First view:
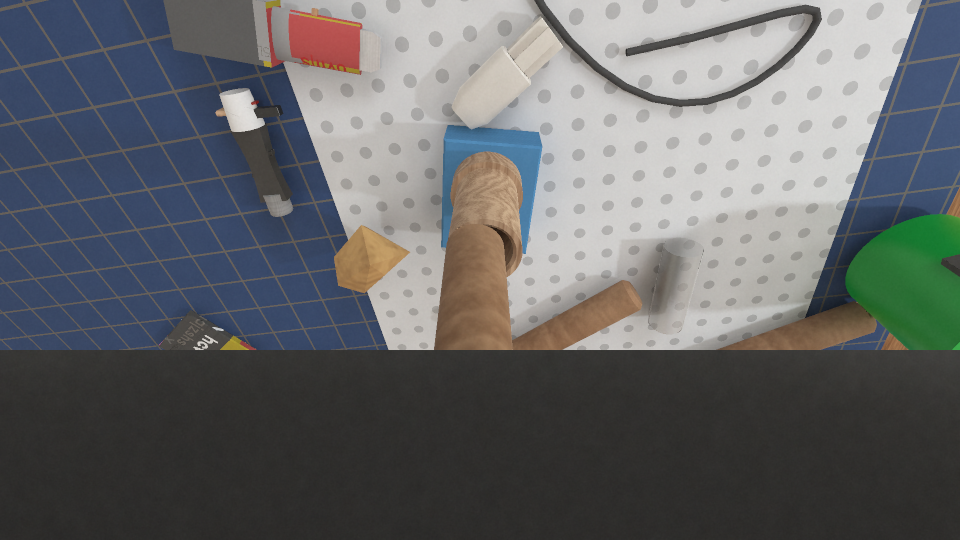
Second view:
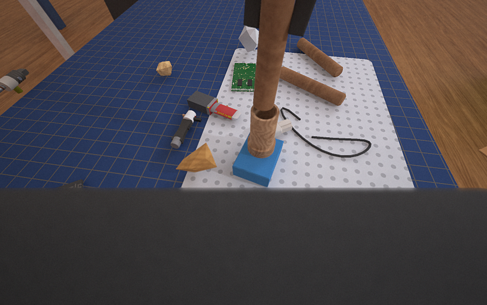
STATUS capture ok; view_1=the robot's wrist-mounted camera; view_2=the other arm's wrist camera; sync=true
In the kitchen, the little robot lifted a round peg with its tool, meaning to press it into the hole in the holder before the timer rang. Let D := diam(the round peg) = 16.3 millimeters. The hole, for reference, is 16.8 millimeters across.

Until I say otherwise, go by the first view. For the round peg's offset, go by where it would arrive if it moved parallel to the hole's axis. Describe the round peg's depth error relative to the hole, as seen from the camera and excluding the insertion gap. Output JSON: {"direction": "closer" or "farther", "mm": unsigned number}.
{"direction": "closer", "mm": 3.3}

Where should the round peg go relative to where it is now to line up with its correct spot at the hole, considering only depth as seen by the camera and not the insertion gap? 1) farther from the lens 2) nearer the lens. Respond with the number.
1

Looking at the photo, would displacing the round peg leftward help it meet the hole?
No

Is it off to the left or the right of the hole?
left

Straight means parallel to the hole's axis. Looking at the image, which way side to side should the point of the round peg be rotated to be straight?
Right
